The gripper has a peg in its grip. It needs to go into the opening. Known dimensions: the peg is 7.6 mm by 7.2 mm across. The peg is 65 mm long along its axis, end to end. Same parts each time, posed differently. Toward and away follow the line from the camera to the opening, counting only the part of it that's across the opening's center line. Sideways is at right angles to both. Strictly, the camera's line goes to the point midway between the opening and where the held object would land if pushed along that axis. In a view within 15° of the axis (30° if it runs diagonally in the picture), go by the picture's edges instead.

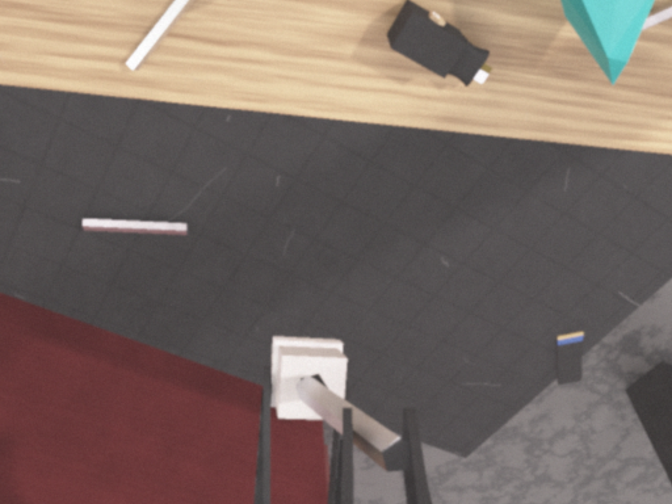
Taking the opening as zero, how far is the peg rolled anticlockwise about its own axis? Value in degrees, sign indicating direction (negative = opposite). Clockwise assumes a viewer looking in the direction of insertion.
20.9
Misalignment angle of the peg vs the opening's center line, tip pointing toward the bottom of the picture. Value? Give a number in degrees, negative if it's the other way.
-0.7

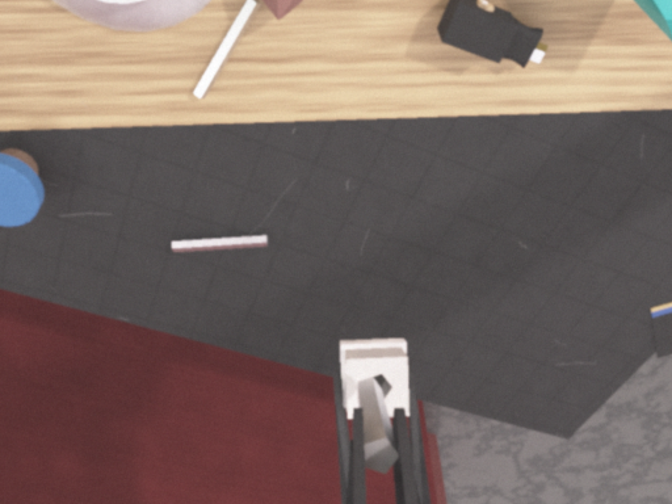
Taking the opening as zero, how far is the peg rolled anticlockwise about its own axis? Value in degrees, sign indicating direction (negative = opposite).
-2.5
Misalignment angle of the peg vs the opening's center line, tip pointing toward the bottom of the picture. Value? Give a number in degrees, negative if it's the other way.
0.6

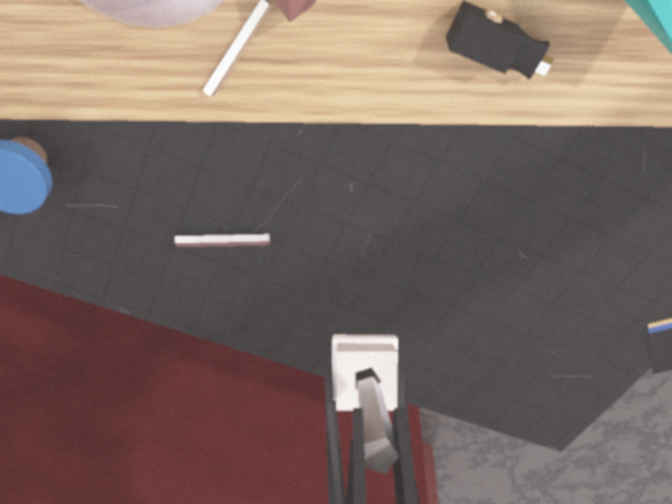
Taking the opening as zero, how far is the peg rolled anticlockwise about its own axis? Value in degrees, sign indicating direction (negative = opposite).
0.0
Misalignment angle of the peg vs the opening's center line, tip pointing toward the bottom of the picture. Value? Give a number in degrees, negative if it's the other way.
0.0

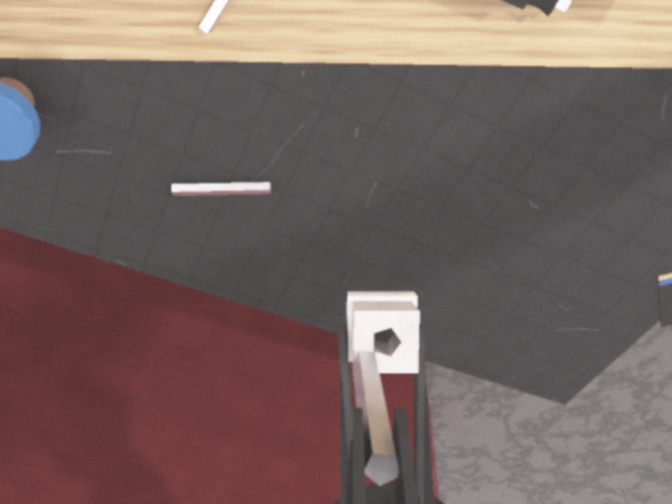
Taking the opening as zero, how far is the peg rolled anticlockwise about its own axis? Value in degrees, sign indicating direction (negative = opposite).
-24.2
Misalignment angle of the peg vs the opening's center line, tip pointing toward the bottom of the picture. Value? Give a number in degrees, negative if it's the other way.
-5.8

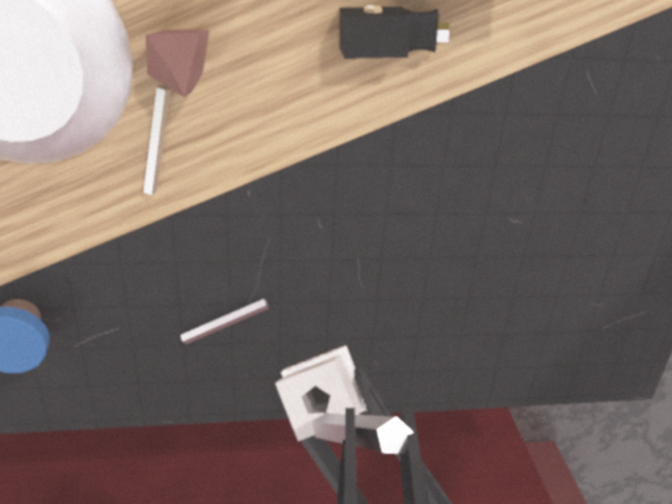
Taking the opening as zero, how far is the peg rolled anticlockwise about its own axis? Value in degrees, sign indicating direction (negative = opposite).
-8.7
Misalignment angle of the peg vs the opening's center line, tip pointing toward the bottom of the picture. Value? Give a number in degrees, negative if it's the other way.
9.5

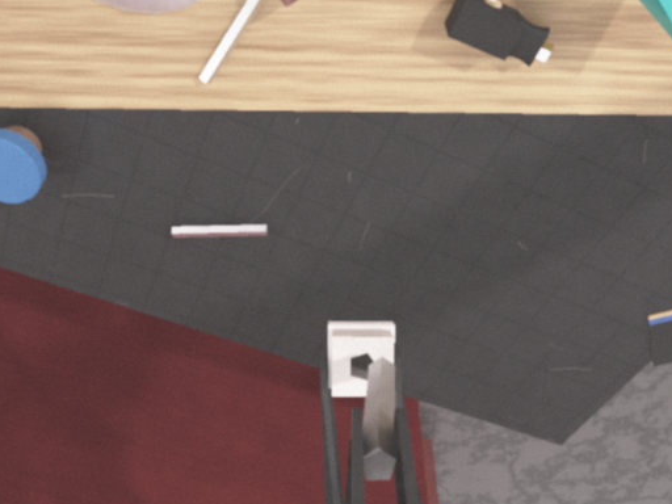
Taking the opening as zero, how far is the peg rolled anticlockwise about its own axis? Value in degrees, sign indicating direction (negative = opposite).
20.2
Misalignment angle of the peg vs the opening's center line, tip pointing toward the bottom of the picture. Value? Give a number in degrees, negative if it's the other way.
-7.1

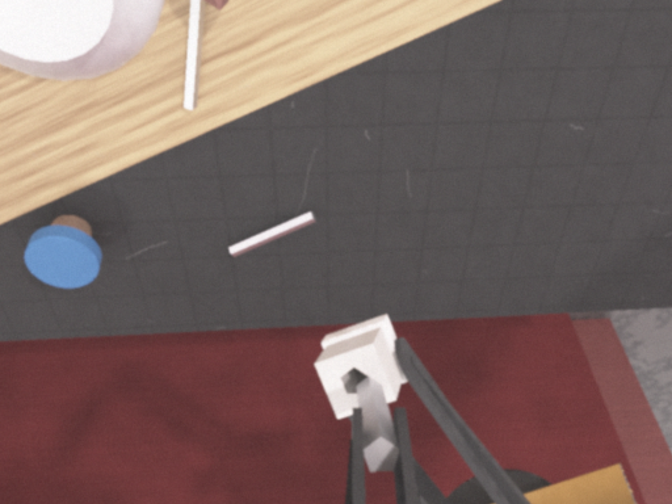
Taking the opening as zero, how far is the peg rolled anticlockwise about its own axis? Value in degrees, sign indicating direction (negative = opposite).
-1.5
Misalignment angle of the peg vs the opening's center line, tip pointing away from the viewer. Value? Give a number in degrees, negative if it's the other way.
11.2

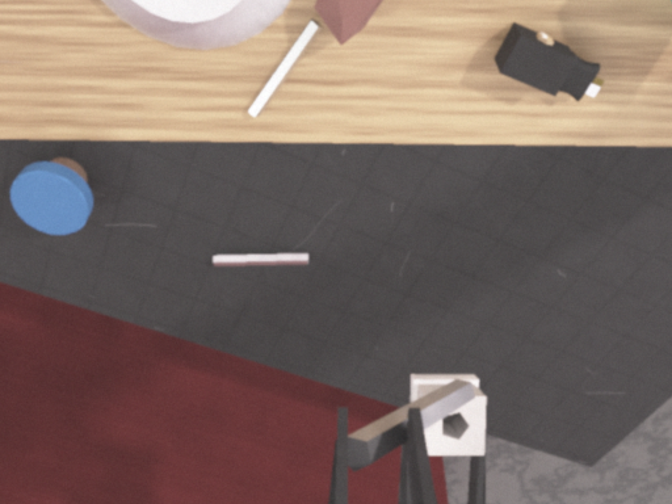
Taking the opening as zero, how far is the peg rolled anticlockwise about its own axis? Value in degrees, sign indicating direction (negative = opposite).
-23.0
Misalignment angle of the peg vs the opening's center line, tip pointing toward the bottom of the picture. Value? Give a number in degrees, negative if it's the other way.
-0.8
